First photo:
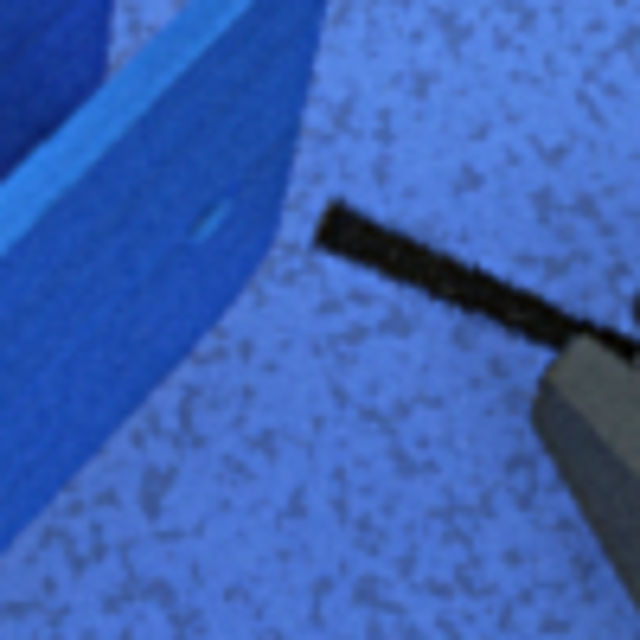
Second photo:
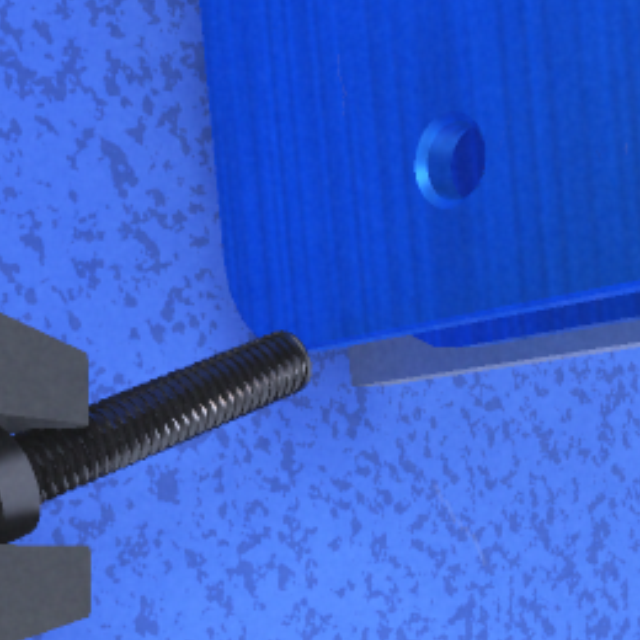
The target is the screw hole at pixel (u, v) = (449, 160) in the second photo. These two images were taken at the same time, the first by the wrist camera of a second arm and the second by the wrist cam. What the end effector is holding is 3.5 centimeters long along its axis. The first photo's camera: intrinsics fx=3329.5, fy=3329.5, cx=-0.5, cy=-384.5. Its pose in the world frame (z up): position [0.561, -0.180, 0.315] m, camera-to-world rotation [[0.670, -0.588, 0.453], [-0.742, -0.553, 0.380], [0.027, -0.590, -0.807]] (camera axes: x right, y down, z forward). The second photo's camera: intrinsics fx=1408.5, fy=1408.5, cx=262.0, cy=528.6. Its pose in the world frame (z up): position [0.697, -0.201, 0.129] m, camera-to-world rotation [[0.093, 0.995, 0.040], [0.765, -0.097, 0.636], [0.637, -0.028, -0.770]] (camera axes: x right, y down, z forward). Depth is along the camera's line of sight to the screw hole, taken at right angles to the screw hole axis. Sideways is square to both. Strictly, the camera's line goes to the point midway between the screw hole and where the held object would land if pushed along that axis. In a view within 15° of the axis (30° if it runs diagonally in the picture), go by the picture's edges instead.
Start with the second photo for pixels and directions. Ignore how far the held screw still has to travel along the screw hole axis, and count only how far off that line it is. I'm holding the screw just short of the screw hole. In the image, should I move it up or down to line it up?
up

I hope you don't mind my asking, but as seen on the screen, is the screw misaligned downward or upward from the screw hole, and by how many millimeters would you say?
Downward, 17 mm

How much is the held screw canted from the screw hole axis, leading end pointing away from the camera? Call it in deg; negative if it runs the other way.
3

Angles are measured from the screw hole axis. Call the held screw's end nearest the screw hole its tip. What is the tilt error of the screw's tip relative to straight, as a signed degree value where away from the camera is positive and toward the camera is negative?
+3°

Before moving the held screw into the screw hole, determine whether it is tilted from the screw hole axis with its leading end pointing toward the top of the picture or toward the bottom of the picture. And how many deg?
15 degrees up

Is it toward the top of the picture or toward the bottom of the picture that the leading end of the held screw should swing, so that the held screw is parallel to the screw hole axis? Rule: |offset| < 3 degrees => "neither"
Down

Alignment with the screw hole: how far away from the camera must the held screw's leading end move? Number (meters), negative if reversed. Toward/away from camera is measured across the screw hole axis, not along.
-0.015
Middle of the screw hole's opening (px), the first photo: (213, 213)
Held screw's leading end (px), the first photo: (320, 221)
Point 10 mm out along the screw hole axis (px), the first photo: (302, 285)
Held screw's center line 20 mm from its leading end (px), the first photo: (521, 312)
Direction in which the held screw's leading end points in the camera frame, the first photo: [-0.90, -0.37, 0.24]
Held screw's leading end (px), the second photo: (289, 360)
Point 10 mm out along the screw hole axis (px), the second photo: (361, 151)
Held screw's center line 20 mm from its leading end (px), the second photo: (118, 431)
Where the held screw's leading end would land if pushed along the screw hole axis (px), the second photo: (315, 360)
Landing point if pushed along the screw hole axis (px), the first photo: (294, 200)

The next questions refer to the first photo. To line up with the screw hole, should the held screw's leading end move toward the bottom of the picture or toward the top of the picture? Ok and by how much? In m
0.005 m down

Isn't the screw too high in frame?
Yes
